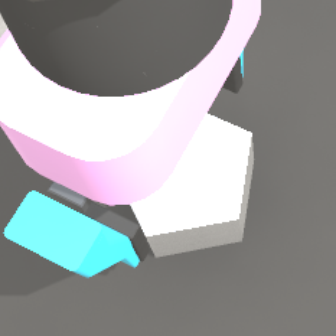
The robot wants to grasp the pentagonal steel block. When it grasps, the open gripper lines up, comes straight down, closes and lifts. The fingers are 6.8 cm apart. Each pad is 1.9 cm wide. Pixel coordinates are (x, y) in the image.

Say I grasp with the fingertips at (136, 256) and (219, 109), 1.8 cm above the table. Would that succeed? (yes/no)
yes
